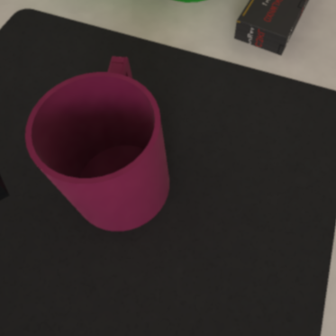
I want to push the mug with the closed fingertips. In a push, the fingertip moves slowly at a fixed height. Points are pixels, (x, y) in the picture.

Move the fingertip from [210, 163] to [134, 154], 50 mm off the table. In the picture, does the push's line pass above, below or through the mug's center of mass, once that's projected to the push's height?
Through it

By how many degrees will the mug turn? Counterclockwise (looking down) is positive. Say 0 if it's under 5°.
0
